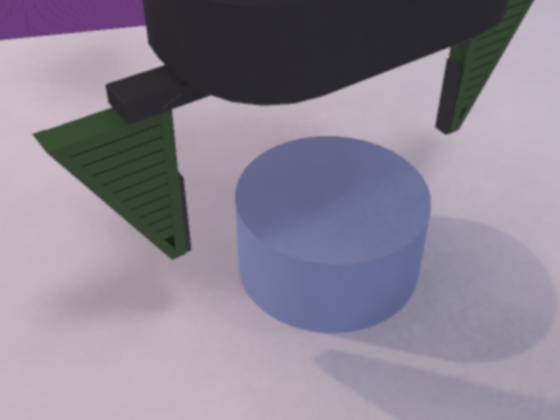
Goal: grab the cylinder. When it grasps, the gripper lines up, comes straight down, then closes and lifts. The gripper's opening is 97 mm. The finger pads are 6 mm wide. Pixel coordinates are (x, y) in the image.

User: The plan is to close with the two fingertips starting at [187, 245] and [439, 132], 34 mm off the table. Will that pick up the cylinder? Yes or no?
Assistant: No
